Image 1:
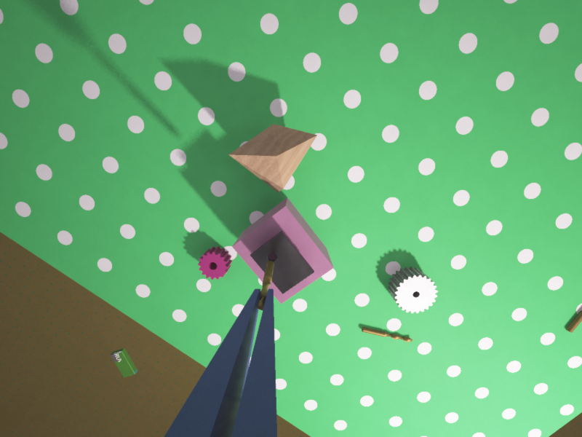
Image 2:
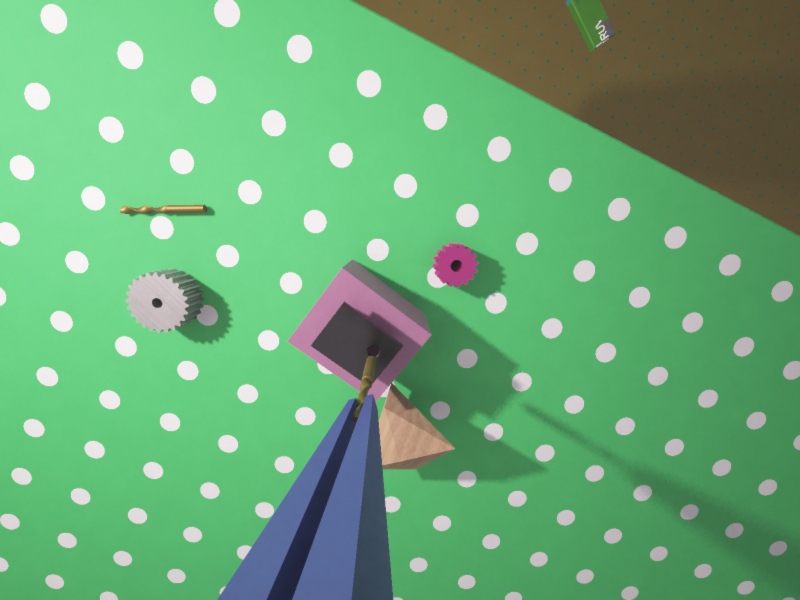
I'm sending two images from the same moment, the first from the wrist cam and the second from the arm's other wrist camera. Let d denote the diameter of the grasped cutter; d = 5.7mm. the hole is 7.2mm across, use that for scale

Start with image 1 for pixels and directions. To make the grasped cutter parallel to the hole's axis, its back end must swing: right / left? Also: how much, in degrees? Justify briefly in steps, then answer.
Leading end at (270, 263)
50 mm back along its center line: (263, 298)
If it were straight, that would be at (262, 298)
The difference has a component of 1.3 px right
At about 1.74 px/mm, that's 1.3 / 1.74 = 0.7 mm
Its back end leans asin(0.7 / 50) = 1° that way, so its leading end points left
So: Left, 1°
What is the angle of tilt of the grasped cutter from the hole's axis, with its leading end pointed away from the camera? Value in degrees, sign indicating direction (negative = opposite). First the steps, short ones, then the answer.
Leading end at (270, 263)
50 mm back along its center line: (263, 298)
If it were straight, that would be at (262, 298)
The difference has a component of 0.5 px toward the camera
At about 1.57 px/mm, that's 0.5 / 1.57 = 0.3 mm
Its back end leans asin(0.3 / 50) = 0° that way
So: 0
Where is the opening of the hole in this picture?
(272, 257)
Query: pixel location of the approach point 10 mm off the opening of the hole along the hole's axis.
(270, 262)
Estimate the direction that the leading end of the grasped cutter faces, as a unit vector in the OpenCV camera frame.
[0.00, -0.22, 0.98]
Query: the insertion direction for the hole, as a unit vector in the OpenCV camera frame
[0.02, -0.22, 0.97]
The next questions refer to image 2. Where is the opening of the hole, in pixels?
(373, 351)
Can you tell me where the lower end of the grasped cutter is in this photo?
(371, 360)
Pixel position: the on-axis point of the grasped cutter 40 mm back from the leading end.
(364, 395)
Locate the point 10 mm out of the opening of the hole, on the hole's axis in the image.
(372, 357)
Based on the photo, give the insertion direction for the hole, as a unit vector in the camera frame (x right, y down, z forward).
[-0.01, -0.21, 0.98]
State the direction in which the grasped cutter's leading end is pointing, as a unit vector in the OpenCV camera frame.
[0.00, -0.22, 0.98]
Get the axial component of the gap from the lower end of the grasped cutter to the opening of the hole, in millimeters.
13.2 mm
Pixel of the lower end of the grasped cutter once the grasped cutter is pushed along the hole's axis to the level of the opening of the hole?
(373, 351)
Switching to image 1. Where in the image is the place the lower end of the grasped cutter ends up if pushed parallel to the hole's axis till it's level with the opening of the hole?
(272, 257)
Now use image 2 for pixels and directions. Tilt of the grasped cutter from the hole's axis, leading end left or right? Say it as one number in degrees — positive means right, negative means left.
1
